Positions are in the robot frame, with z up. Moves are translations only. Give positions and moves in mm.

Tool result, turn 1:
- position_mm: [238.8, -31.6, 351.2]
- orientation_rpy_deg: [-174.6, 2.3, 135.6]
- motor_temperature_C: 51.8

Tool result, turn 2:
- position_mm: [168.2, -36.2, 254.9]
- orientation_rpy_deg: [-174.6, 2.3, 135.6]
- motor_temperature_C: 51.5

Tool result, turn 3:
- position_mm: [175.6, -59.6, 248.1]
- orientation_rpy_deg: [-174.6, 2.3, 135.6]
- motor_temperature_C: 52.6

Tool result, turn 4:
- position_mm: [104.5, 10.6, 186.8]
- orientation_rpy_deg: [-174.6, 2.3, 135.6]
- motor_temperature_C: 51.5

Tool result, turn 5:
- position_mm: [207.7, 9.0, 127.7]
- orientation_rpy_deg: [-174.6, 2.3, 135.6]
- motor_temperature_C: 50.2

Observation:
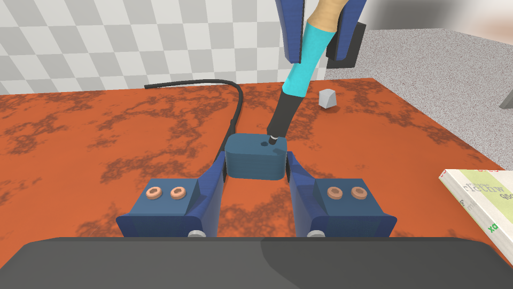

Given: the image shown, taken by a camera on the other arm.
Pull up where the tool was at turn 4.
[104.5, 10.6, 186.8]
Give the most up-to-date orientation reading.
[-174.6, 2.3, 135.6]
